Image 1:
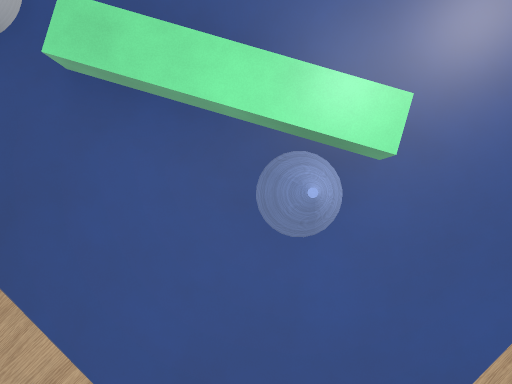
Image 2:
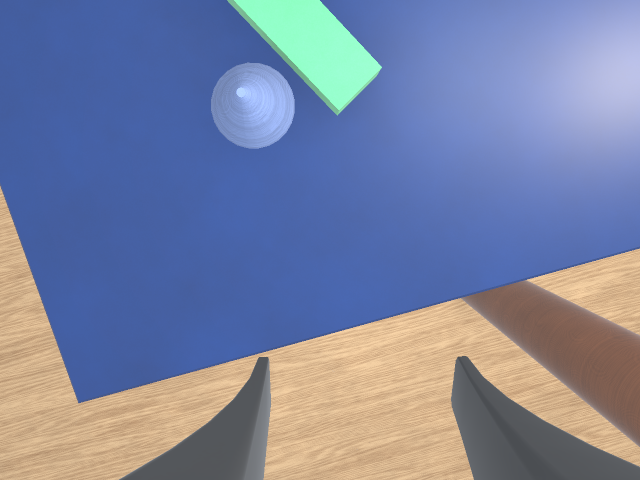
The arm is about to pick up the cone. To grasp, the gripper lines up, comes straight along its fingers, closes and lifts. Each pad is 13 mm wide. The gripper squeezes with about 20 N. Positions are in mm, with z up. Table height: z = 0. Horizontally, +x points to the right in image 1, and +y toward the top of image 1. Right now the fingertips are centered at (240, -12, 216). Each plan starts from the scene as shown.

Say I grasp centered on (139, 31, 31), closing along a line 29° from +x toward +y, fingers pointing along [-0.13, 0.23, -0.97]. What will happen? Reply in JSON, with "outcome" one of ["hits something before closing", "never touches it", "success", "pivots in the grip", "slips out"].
{"outcome": "hits something before closing"}

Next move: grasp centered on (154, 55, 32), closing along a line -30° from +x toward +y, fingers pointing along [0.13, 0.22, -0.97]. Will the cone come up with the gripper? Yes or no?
No
